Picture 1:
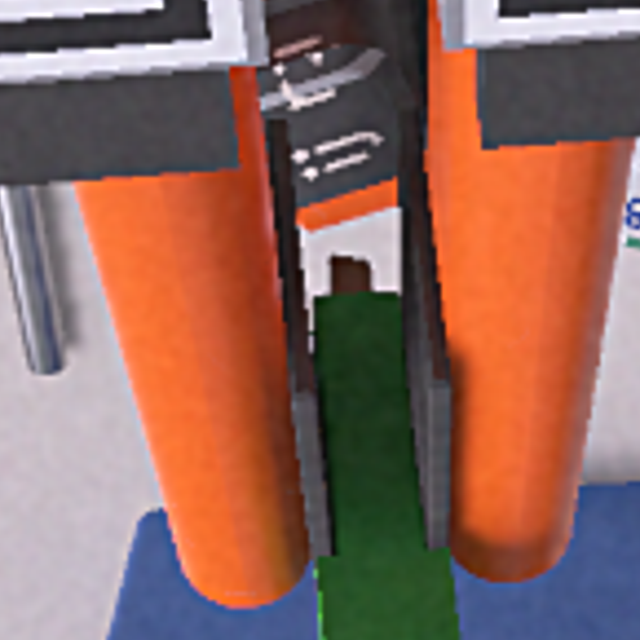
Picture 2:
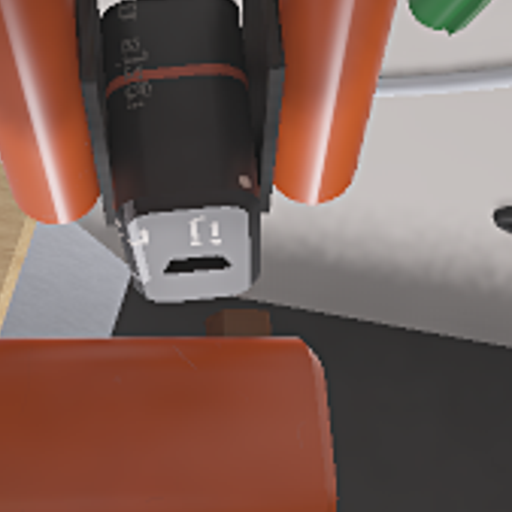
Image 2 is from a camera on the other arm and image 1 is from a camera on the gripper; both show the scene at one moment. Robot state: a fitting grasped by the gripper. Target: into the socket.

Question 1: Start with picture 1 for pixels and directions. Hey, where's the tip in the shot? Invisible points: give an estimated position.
(349, 280)
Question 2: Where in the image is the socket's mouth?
(231, 176)
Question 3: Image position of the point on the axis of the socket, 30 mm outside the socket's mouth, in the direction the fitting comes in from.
(267, 495)
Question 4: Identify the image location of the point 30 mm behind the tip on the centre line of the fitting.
(384, 605)
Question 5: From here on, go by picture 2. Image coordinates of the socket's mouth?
(197, 264)
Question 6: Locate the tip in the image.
(240, 314)
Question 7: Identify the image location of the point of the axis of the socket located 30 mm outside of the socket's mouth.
(219, 508)
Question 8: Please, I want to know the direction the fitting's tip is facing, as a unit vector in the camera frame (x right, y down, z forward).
[-0.09, -0.98, 0.17]
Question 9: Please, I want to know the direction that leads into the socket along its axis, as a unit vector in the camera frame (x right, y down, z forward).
[-0.09, -0.98, 0.19]
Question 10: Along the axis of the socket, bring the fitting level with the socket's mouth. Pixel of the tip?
(232, 233)
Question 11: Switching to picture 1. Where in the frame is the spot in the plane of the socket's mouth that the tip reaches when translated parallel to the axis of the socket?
(336, 181)
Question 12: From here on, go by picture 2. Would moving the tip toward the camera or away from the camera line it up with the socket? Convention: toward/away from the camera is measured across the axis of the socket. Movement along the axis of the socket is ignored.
Away
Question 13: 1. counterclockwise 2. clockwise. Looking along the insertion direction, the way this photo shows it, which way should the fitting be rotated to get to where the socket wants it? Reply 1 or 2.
1
